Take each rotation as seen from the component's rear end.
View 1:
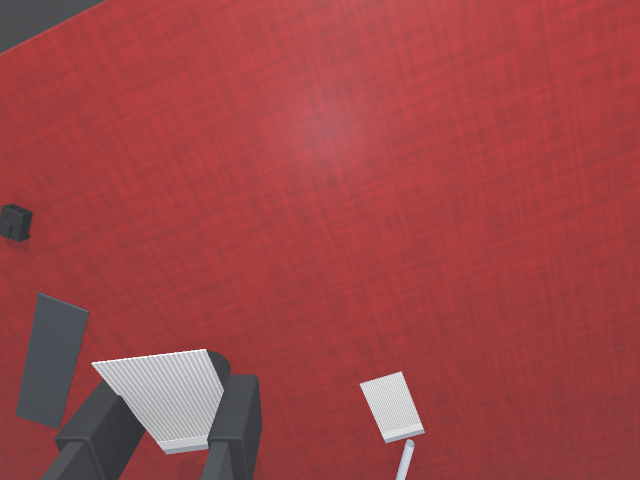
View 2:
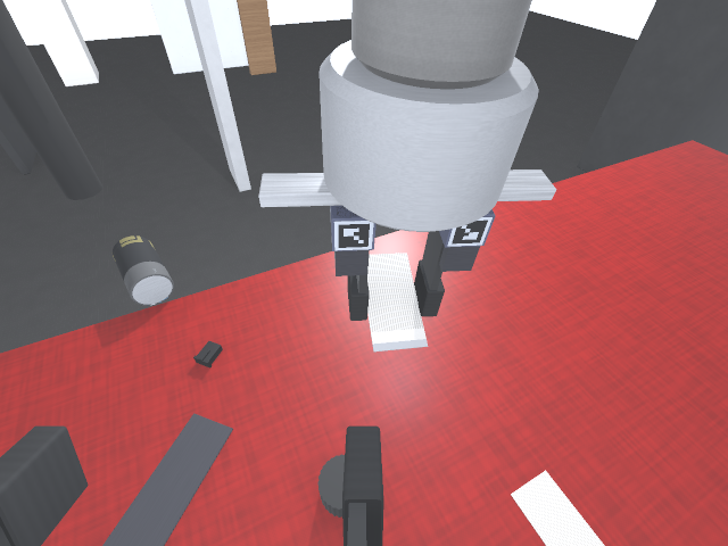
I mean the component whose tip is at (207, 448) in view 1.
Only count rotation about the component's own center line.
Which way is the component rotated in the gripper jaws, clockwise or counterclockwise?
counterclockwise

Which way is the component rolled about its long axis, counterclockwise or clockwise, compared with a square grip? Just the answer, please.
counterclockwise
